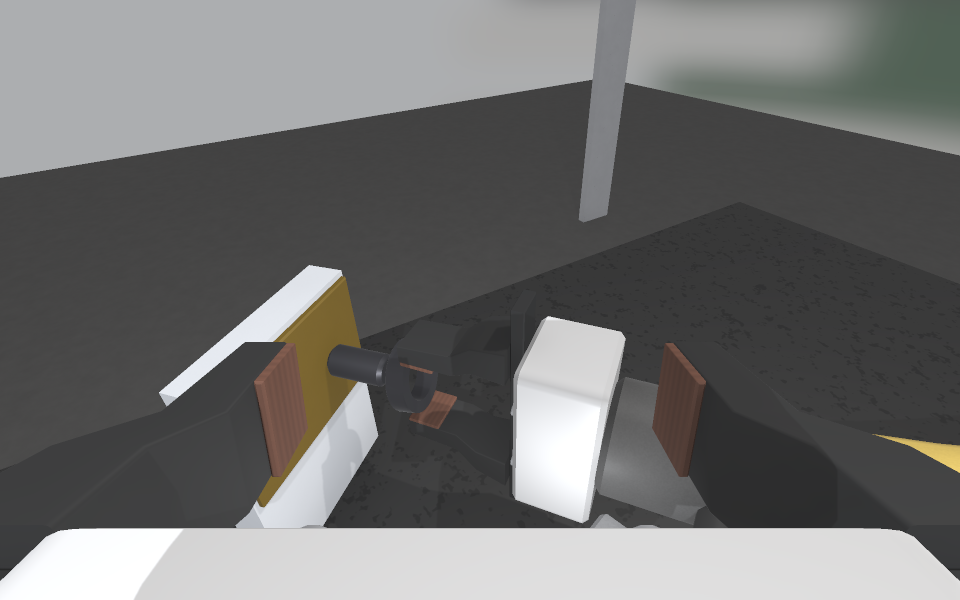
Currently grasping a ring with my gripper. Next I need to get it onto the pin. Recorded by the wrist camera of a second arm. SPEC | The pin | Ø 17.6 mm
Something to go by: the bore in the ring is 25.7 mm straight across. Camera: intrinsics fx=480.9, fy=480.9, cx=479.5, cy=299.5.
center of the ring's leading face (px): (404, 373)
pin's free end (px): (387, 370)
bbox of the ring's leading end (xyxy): [384, 337, 422, 410]
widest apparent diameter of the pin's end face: 26 px
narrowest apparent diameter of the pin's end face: 11 px
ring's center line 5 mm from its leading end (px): (413, 374)
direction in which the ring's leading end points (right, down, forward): [-0.93, -0.02, 0.36]
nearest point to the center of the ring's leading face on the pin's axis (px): (404, 374)
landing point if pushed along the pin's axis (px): (387, 370)

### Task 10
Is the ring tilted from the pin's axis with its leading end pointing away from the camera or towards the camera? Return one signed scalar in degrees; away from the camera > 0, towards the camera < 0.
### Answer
+7

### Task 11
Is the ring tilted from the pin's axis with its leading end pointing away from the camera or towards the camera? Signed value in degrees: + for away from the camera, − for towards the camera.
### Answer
+7

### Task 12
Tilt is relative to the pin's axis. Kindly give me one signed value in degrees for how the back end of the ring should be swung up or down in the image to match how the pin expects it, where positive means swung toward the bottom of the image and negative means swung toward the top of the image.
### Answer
+6°

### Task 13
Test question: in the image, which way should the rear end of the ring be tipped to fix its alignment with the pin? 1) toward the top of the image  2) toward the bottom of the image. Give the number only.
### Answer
2
